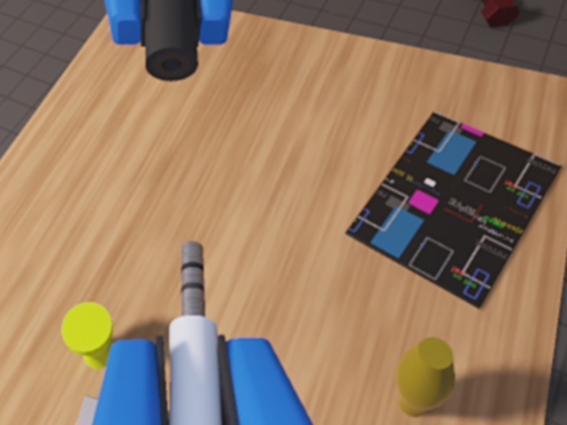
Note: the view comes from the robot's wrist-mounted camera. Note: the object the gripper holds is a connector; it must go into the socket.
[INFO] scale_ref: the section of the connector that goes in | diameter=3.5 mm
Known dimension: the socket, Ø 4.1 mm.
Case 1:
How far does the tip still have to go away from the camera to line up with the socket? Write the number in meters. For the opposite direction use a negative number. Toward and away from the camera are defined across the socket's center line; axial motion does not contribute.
+0.0054
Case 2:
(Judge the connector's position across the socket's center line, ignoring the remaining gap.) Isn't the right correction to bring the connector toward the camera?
No
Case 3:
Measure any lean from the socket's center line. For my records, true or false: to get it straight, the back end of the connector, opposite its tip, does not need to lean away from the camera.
False
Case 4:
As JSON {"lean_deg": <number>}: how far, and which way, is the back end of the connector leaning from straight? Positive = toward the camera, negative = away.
{"lean_deg": 11}
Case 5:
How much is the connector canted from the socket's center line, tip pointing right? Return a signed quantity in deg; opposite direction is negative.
+1
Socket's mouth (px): (171, 65)
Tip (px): (192, 245)
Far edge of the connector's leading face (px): (192, 250)
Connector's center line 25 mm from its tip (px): (195, 406)
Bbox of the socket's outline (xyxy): [161, 58, 181, 71]
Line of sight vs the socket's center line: 50 deg
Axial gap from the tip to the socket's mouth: 0.0410 m
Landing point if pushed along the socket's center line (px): (183, 46)
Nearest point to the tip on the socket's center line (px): (177, 259)
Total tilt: 11 deg
